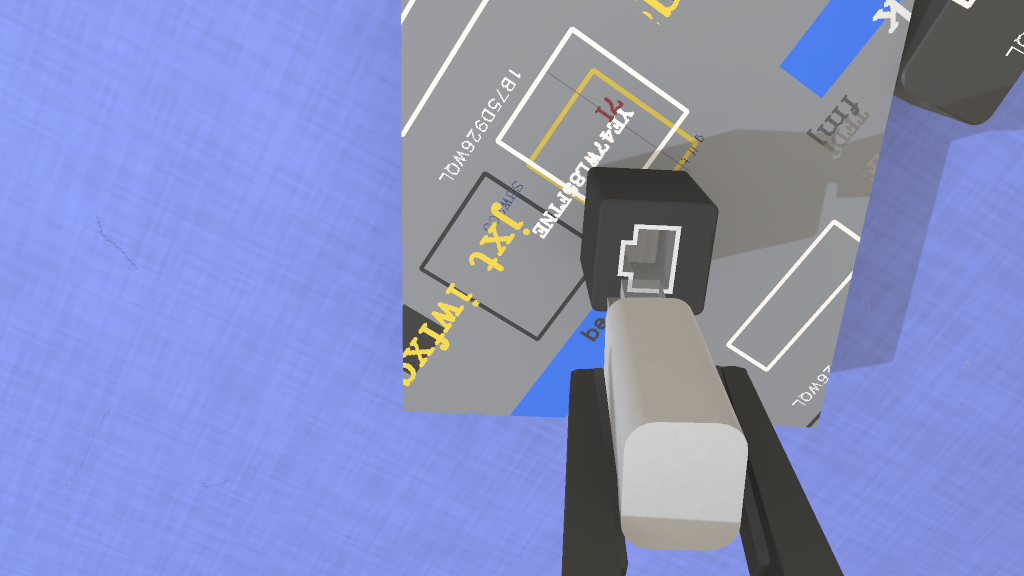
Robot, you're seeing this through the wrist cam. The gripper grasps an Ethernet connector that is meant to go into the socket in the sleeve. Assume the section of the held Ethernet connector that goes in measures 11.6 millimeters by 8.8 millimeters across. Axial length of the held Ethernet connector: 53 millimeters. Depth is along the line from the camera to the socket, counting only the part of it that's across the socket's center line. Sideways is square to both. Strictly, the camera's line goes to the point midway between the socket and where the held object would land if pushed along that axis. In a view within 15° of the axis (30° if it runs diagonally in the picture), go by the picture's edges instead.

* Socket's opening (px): [653, 259]
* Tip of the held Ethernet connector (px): [638, 310]
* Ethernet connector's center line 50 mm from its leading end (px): [678, 471]
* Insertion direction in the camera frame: [0.00, -0.38, 0.93]
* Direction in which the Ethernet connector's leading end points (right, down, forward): [0.06, -0.34, 0.94]
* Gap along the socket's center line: 18 mm
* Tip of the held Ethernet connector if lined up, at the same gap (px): [671, 295]
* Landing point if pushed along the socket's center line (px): [624, 272]

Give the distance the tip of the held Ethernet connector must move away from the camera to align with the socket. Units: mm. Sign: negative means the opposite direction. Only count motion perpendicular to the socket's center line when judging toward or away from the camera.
0

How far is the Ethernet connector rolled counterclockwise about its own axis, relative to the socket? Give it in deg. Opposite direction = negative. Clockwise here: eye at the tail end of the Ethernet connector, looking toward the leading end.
3.5

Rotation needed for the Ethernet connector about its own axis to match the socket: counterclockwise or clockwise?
Clockwise

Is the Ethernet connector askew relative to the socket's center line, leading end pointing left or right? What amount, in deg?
Right, 2.4 deg

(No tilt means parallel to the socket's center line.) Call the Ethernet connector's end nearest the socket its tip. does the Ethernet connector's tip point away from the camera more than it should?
yes

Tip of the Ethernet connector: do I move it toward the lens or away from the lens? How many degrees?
Toward the lens, 3.4°
